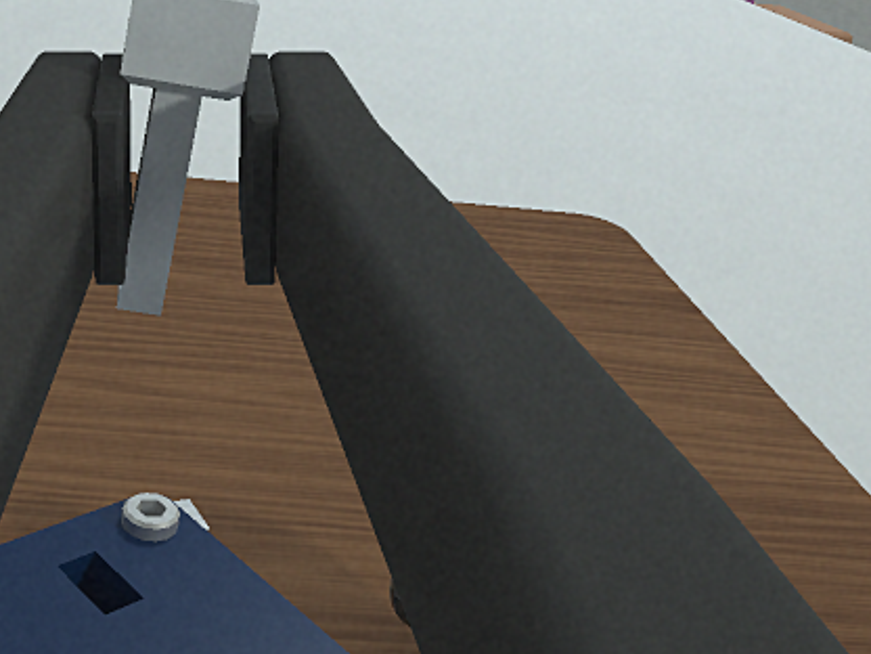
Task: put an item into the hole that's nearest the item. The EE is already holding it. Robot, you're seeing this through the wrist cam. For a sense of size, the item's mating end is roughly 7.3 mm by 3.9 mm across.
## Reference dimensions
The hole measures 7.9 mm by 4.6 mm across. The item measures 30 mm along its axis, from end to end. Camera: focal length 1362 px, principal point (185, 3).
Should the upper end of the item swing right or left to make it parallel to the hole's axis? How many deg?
3° left
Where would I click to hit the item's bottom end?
(139, 294)
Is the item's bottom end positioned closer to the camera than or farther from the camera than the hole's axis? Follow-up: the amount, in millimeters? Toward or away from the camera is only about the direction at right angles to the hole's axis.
0 mm
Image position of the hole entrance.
(100, 582)
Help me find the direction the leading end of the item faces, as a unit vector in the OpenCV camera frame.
[-0.18, 0.96, 0.22]
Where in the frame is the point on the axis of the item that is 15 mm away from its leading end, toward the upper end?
(168, 135)
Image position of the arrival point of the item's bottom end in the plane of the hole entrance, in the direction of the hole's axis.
(102, 585)
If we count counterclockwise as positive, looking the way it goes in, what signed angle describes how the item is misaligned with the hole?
-39°
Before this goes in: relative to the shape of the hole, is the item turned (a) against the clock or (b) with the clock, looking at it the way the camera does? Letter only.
b
